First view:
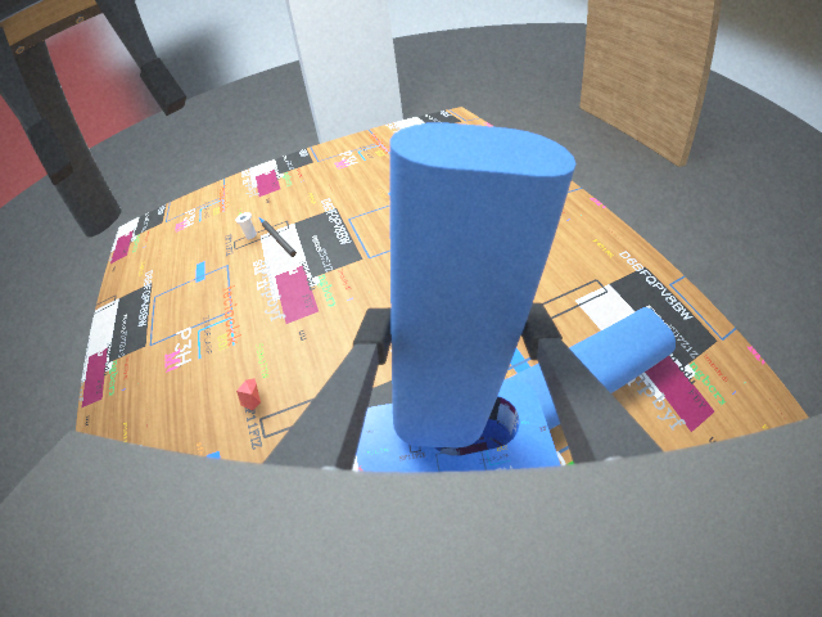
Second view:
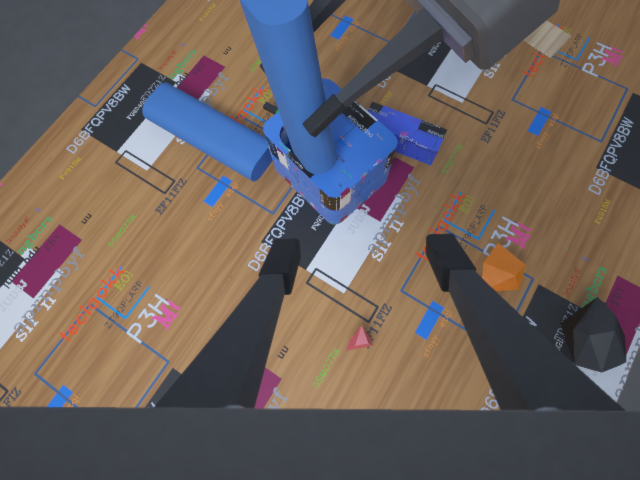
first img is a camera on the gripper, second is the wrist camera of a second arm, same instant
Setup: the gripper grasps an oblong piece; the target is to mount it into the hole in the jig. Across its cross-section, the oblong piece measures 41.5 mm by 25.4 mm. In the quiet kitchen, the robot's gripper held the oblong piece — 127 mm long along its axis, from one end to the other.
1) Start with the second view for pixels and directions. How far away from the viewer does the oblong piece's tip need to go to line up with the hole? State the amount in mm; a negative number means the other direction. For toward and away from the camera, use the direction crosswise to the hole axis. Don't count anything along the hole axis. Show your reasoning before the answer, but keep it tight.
The second view: tip at (313, 152), hole at (303, 140)
The first view: tip at (438, 421), hole at (473, 424)
Let g be the gap along the axis, d the offset away from the second view's camera, and s the offset to the right in the second view
s ≈ 6.7 mm
In the second view it looks -10.0 mm out along the axis: 0.52 g + 0.85 d - 0.02 s = -10.0
In the first view it looks 0.2 mm out along the axis: 0.4 g - 0.3 d - 0.86 s = 0.2
Solving: g = 4.2 mm, d = -14.2 mm
Final answer: 14.2
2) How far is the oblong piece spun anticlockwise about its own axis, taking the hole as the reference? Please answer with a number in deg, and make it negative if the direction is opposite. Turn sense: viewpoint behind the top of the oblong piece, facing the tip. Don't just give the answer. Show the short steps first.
Across its tip, its midline runs from (299, 161) to (327, 143)
Matched to the hole, that would run from (301, 163) to (326, 142)
So it's rolled about 10° clockwise
Final answer: -10
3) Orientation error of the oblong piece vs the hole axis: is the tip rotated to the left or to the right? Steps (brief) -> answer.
Tip at (313, 152)
50 mm back along its center line: (301, 108)
If it were straight, that would be at (310, 113)
The difference has a component of 7.4 px to the left
At about 1.56 px/mm, that's 7.4 / 1.56 = 4.7 mm
Its top leans asin(4.7 / 50) = 5° that way, so its tip points to the right
Final answer: Right
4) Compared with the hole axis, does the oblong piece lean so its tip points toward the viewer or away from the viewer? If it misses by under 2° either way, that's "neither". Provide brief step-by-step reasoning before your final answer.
Tip at (313, 152)
50 mm back along its center line: (301, 108)
If it were straight, that would be at (310, 113)
The difference has a component of 6.5 px away from the viewer
At about 1.34 px/mm, that's 6.5 / 1.34 = 4.9 mm
Its top leans asin(4.9 / 50) = 6° that way, so its tip points toward the viewer
Final answer: Toward
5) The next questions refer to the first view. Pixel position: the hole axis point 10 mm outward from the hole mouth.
(474, 415)
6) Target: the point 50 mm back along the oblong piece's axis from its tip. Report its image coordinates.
(451, 357)
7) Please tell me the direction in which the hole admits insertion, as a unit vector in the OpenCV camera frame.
[0.10, 0.65, 0.75]
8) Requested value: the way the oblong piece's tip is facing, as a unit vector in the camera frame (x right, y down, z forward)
[-0.03, 0.68, 0.73]
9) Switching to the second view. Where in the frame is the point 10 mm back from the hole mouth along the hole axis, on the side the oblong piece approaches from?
(302, 133)
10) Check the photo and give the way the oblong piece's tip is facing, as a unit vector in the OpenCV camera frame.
[0.14, 0.37, 0.92]
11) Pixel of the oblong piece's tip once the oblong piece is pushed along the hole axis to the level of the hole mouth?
(314, 155)
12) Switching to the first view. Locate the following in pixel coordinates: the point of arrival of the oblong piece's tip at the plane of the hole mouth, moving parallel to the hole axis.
(439, 425)
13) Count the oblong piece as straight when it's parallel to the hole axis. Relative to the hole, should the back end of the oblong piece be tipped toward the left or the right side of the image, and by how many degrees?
Toward the left side, 7 degrees
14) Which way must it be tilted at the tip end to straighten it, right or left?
right
